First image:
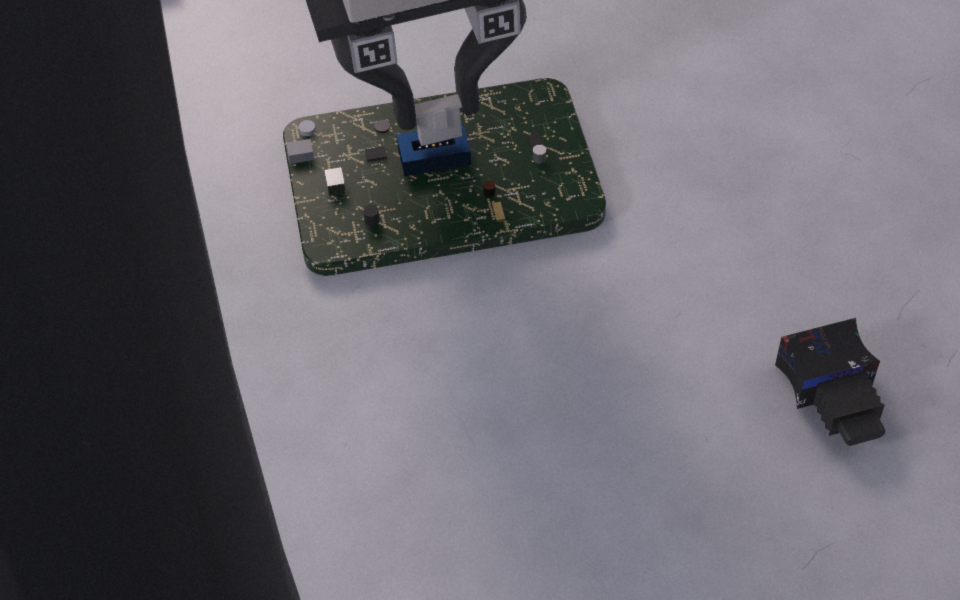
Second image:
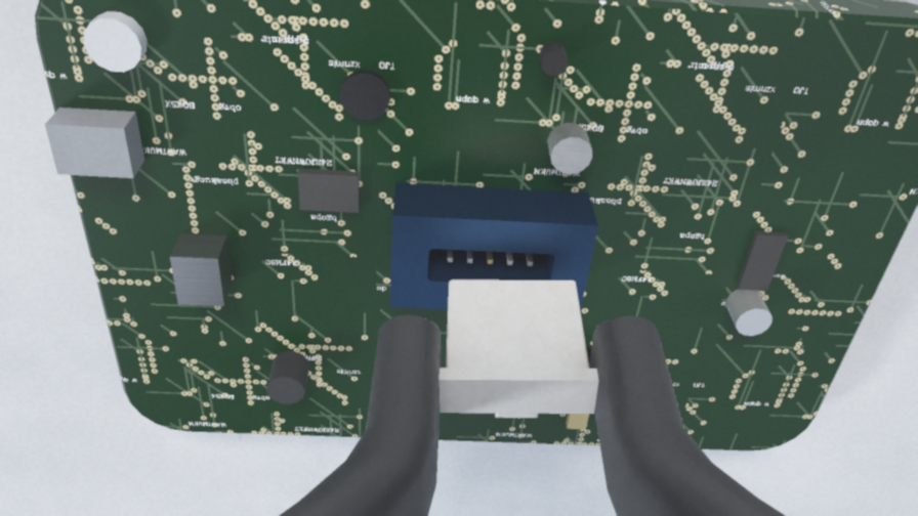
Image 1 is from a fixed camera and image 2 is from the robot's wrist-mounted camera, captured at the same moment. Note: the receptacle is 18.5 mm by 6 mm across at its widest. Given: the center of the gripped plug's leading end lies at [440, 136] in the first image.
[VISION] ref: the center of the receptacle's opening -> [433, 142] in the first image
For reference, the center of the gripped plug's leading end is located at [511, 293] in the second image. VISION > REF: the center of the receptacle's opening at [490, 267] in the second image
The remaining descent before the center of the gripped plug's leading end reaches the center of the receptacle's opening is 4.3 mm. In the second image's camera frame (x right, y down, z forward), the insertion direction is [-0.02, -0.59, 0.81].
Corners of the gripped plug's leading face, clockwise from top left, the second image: [448, 278], [575, 279], [572, 308], [449, 307]

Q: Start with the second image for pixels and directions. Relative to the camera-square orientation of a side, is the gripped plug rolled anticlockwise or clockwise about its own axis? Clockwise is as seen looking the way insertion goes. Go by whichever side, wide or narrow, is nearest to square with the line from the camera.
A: Clockwise
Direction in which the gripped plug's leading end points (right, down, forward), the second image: [0.01, -0.61, 0.79]

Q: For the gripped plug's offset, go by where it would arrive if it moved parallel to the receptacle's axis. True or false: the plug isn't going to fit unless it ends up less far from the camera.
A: True

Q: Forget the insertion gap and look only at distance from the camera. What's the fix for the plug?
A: Move it toward the camera.
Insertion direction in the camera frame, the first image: [0.02, 0.61, 0.79]
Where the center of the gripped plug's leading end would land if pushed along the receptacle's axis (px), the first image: [440, 143]
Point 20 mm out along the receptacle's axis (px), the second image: [498, 361]
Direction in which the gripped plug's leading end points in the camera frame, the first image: [0.05, 0.58, 0.81]

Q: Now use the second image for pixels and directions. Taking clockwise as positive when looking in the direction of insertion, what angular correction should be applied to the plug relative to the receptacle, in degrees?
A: 4°

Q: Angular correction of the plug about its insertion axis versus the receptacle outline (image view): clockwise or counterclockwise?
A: clockwise

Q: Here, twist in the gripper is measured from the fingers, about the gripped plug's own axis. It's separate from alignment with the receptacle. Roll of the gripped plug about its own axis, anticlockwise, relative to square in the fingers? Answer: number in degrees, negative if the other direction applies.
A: 0
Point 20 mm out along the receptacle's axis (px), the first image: [431, 109]
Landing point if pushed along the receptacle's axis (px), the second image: [509, 275]

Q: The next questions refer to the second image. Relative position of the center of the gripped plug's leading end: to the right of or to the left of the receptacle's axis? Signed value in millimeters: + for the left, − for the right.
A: -3

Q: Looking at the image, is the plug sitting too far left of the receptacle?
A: No

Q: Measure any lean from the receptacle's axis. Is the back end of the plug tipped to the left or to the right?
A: left

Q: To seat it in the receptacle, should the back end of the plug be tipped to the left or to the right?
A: right
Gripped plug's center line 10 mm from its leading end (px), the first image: [438, 120]
